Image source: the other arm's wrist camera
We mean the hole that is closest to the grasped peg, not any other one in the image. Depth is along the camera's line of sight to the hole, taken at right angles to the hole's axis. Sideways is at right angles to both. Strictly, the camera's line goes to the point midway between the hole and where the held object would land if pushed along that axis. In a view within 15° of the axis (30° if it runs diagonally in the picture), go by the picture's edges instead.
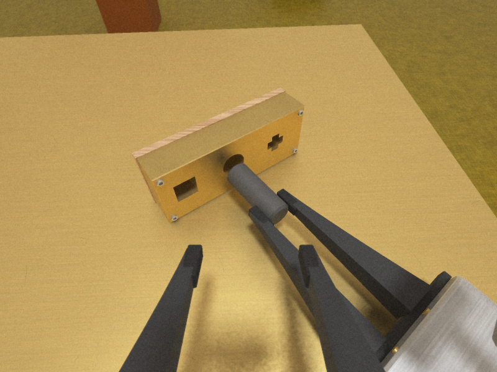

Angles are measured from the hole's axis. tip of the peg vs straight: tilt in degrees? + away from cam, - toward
-3°
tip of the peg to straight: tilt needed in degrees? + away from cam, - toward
+3°
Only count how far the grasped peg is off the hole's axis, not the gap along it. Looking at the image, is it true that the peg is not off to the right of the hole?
Yes
